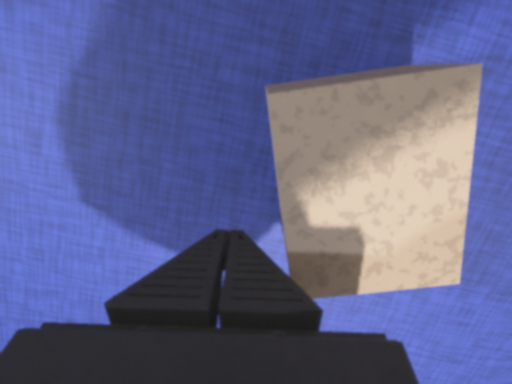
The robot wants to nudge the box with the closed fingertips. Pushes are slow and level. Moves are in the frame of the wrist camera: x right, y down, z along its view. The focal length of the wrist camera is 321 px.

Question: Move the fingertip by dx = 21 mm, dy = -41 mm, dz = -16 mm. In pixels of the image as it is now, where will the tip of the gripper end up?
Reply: (283, 129)

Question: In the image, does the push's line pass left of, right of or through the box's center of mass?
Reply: Left of it

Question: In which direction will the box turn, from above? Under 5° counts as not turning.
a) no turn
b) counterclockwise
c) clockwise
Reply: c
